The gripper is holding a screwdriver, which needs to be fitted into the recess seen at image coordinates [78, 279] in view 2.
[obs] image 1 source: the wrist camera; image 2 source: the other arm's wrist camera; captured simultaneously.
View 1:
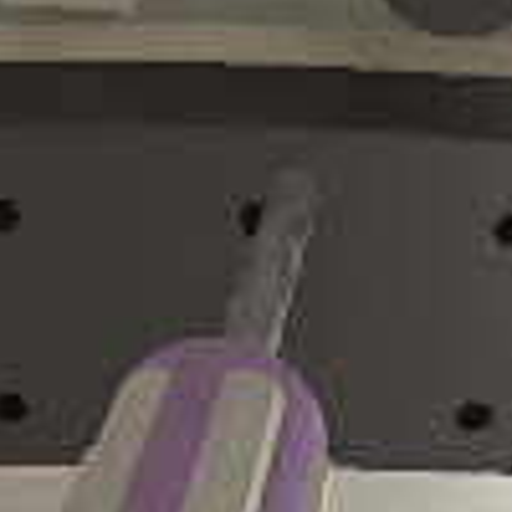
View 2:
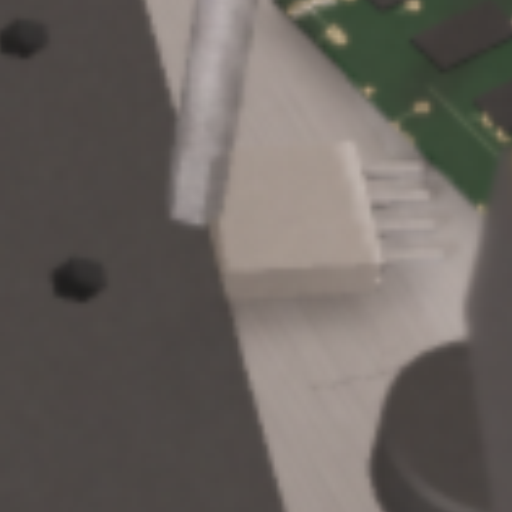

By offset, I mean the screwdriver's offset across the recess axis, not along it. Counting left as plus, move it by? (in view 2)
13.8 mm
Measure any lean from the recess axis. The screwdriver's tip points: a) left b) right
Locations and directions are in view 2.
a
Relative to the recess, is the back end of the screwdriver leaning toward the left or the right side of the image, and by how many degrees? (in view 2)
Toward the right side, 10 degrees
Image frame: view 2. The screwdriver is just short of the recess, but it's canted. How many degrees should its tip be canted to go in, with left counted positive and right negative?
-10°
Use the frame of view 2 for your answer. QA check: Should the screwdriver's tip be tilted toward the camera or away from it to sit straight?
The tip should be tilted 14° away from the camera.
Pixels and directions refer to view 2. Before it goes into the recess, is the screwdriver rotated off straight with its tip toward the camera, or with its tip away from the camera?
It's rotated with its tip toward the camera.
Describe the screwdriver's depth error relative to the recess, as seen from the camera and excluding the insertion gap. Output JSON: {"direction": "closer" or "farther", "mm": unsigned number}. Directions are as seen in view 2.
{"direction": "closer", "mm": 1.5}
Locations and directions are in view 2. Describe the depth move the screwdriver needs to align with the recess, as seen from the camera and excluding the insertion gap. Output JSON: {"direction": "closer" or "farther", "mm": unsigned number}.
{"direction": "farther", "mm": 1.5}
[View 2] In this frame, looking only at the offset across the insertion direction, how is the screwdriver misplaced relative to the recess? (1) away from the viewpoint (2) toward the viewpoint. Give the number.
2
